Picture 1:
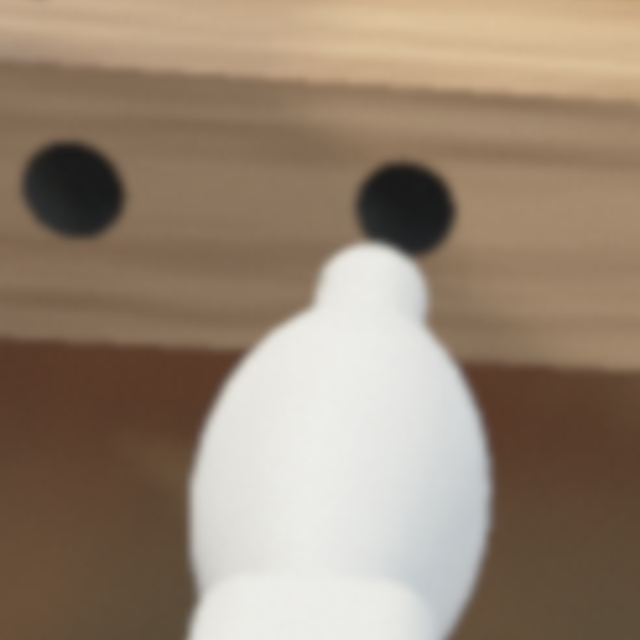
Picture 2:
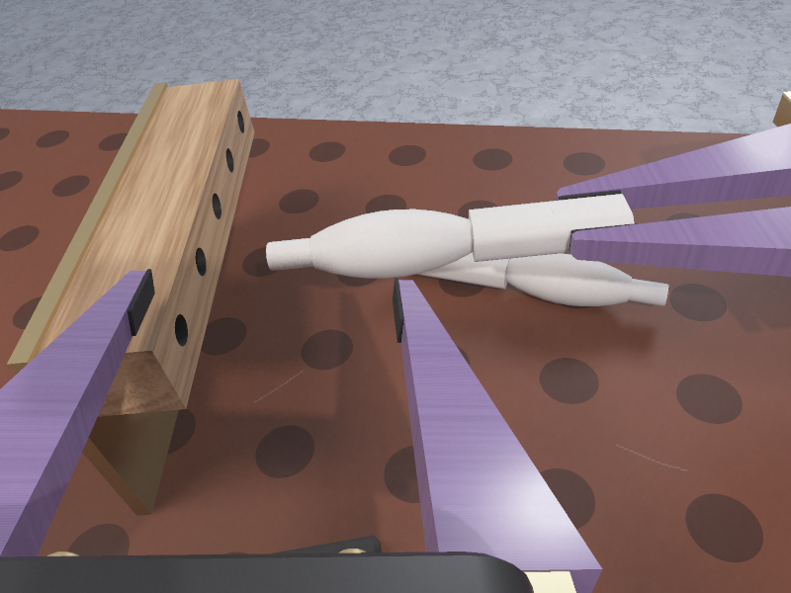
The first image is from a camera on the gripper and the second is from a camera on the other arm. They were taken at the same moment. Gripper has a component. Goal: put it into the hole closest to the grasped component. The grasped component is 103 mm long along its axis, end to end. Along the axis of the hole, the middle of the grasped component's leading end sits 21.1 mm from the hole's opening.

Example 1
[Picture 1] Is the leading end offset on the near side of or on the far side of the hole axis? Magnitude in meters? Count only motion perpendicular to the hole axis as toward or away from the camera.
0.0004 m to the near side

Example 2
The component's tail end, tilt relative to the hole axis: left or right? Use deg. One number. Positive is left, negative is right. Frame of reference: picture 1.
0
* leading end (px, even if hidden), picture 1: (372, 296)
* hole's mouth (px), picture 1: (405, 209)
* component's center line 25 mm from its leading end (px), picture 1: (352, 429)
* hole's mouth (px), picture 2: (201, 261)
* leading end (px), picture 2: (269, 256)
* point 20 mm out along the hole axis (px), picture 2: (267, 255)
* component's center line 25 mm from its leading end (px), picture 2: (354, 247)
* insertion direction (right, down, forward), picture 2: [-0.99, 0.10, 0.05]
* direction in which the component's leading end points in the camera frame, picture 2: [-0.99, 0.10, 0.05]
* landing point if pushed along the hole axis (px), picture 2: (199, 263)
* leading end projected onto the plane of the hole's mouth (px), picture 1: (388, 201)

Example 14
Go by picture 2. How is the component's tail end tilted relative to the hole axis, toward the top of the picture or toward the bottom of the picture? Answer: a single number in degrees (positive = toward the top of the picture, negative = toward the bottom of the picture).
0

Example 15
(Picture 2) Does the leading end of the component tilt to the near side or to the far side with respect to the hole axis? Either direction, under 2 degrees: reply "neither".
neither
